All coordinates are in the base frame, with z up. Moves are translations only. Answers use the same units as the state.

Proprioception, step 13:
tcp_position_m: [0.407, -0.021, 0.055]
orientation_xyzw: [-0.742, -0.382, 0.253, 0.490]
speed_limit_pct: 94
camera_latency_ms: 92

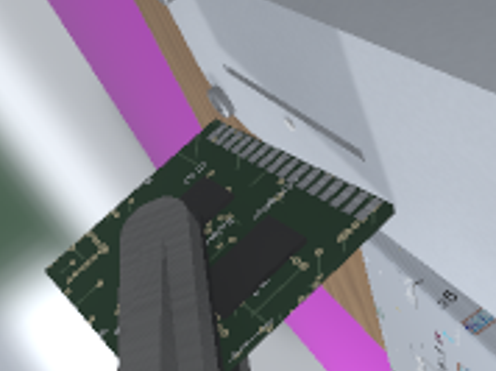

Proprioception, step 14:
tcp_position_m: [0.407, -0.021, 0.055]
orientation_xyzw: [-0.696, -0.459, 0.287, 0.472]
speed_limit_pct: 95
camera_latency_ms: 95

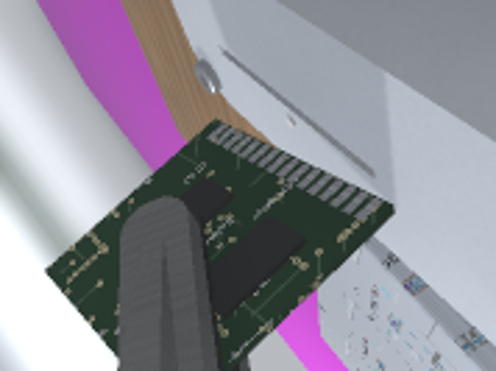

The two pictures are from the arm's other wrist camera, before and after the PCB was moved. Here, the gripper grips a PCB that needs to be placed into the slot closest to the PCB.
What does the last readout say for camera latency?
95 ms
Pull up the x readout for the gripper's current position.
0.407
